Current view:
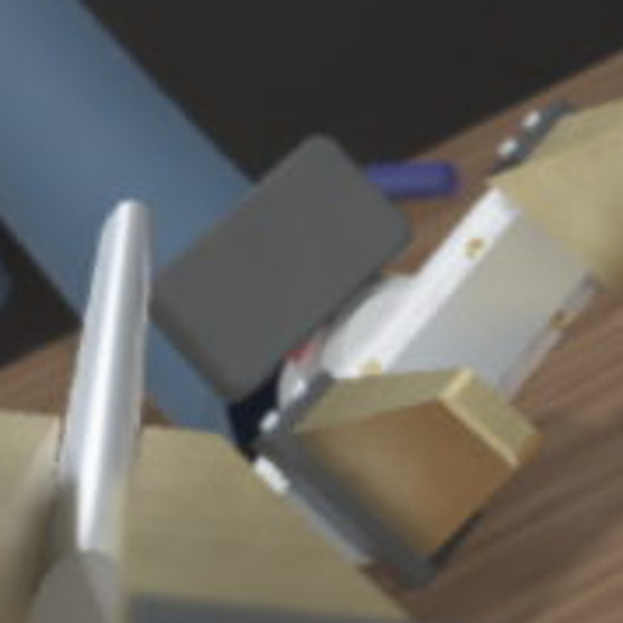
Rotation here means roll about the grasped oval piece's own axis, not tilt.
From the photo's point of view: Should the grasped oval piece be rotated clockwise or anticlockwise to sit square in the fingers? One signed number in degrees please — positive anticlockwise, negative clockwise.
14.3
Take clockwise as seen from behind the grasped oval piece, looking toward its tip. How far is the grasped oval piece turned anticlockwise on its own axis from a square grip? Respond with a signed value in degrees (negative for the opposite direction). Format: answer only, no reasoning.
-14.3
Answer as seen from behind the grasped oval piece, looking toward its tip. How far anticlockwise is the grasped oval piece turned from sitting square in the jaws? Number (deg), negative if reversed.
-14.3
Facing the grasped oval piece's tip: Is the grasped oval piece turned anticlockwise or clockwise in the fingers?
anticlockwise
